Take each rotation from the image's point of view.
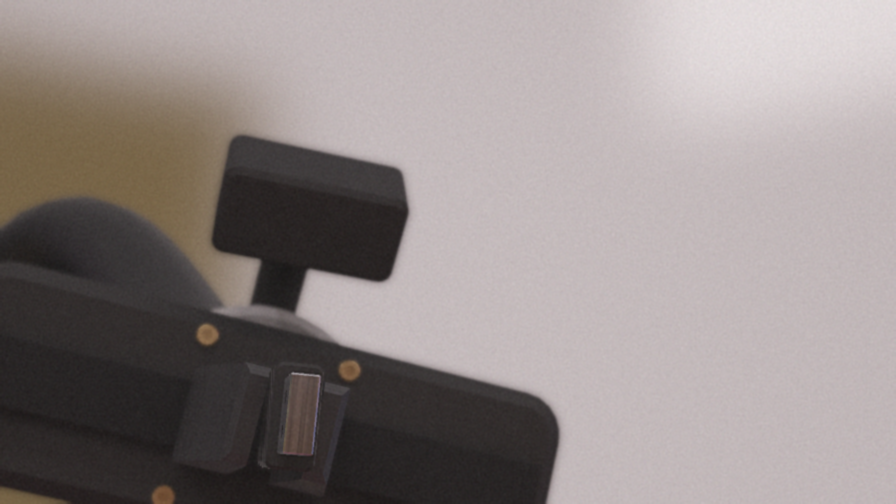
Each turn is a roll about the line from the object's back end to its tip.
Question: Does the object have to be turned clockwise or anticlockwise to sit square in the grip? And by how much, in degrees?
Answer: Clockwise, 8°
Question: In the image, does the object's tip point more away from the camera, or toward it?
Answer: Toward
